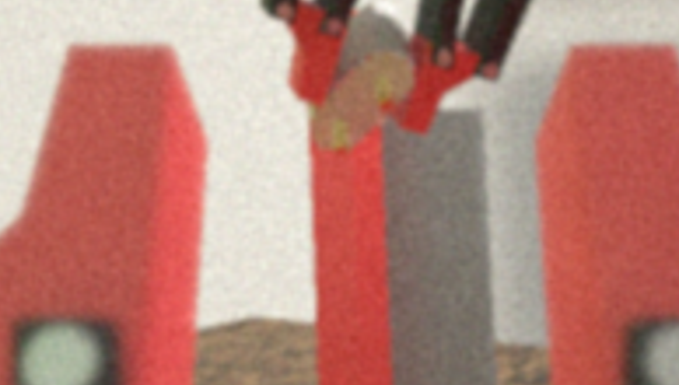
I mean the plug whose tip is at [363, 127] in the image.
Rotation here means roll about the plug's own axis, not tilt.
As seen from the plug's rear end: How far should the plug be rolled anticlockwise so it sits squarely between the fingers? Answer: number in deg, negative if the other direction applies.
-22
